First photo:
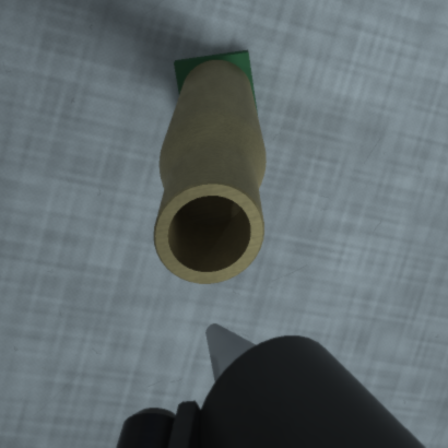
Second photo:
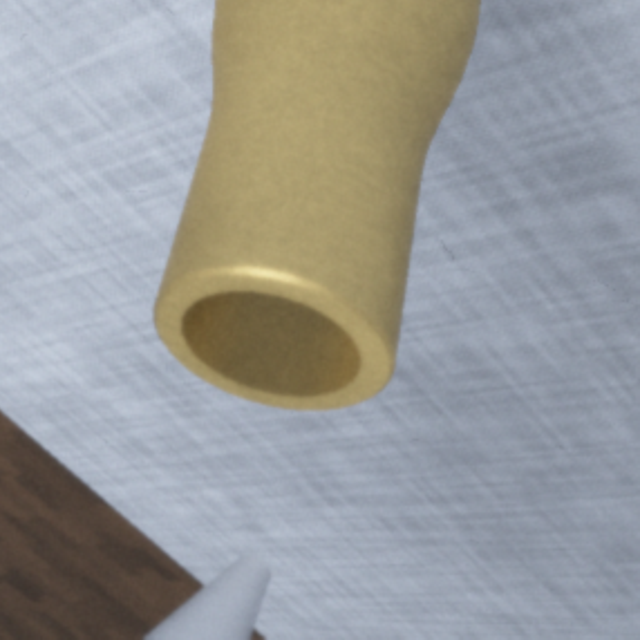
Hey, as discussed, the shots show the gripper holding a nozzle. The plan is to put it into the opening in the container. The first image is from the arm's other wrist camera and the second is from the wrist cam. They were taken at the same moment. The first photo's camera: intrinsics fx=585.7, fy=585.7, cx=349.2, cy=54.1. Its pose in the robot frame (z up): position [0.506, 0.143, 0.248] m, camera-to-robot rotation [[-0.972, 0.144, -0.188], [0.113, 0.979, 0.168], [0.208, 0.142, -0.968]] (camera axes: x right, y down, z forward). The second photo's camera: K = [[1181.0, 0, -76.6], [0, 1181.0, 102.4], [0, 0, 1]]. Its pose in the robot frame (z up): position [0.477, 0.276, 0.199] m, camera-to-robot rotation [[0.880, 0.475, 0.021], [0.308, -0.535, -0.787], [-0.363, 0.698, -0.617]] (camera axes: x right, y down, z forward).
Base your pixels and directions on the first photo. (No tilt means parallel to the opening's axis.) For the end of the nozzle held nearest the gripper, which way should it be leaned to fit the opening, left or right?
left

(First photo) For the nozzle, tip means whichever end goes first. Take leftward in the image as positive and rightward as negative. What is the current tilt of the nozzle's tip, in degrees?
19°

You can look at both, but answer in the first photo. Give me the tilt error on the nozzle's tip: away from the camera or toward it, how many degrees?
Away from the camera, 5°

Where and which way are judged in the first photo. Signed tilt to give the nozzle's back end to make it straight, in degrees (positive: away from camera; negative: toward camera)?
+5°

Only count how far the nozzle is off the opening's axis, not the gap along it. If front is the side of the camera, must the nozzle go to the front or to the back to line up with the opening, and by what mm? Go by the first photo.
To the front, 5.8 mm.

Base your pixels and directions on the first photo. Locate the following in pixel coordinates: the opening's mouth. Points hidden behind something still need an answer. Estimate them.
(210, 234)

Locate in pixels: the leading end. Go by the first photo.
(212, 330)

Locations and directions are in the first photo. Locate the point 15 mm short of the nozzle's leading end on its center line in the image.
(249, 381)

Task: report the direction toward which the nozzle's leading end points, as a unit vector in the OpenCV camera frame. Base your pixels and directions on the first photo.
[-0.52, -0.06, 0.85]

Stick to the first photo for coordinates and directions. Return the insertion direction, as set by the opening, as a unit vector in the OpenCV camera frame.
[-0.21, -0.14, 0.97]

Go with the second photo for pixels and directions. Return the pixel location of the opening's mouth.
(268, 345)

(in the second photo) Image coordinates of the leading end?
(255, 567)

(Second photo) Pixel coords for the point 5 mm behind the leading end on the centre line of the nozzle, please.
(220, 619)

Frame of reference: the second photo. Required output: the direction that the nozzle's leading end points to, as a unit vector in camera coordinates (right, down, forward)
[0.65, -0.51, 0.57]

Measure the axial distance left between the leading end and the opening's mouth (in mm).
22.2

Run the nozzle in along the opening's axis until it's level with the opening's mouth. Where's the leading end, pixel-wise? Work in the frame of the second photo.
(305, 319)

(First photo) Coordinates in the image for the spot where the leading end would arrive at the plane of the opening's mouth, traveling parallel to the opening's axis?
(214, 262)
